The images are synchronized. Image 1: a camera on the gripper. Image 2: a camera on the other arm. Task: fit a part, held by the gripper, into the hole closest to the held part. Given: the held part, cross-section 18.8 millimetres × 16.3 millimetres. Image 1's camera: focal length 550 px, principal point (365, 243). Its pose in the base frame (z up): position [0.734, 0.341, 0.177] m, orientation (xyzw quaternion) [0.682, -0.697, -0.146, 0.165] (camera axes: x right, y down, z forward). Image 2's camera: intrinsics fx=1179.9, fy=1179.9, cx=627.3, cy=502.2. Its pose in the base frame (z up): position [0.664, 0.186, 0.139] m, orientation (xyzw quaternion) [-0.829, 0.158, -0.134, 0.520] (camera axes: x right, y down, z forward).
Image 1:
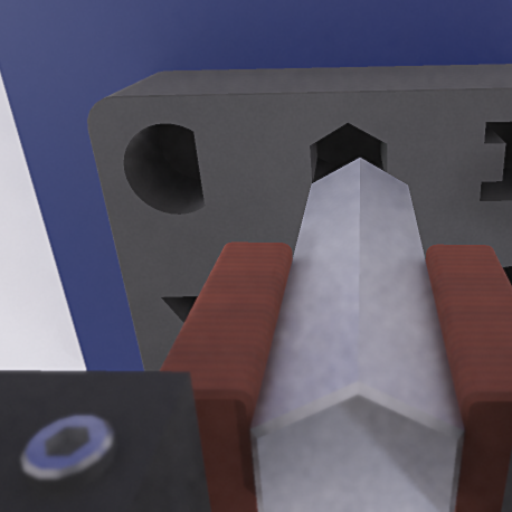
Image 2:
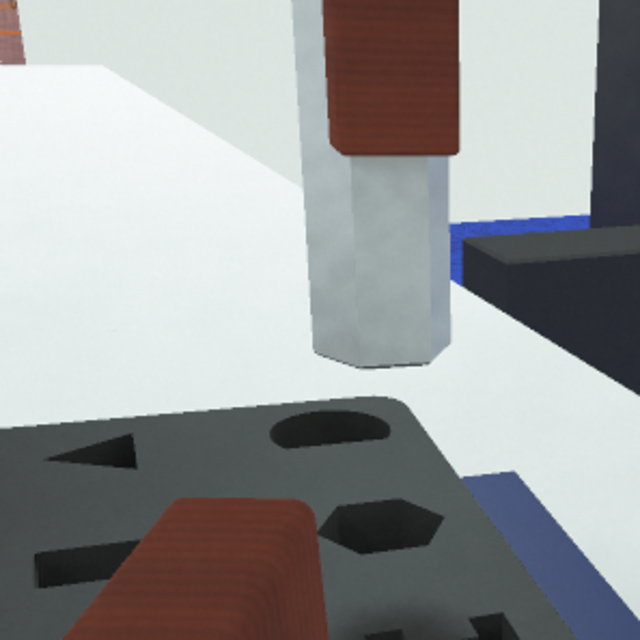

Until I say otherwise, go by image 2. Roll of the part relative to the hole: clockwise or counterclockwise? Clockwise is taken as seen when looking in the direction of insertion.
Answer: clockwise

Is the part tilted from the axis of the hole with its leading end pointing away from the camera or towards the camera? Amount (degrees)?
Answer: towards, 1°

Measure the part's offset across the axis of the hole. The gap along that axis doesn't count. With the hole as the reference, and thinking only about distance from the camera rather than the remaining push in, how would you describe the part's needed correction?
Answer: Further from the camera

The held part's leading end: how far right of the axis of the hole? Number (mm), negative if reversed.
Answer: 1

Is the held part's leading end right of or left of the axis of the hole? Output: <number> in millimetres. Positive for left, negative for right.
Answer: -1

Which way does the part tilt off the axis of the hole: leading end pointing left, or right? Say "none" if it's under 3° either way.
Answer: none
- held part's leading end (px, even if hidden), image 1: (359, 209)
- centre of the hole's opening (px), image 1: (349, 166)
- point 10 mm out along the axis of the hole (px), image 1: (349, 181)
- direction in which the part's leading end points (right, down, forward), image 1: [-0.01, -0.43, 0.90]
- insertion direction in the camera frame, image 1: [-0.03, -0.43, 0.90]
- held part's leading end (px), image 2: (383, 351)
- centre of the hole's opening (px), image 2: (381, 525)
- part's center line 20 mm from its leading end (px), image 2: (378, 202)
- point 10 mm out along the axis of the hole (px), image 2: (379, 462)
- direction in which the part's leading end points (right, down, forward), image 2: [-0.05, 0.91, 0.40]
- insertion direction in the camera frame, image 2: [-0.06, 0.90, 0.42]
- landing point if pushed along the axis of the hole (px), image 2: (389, 529)
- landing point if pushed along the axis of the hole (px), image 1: (356, 162)
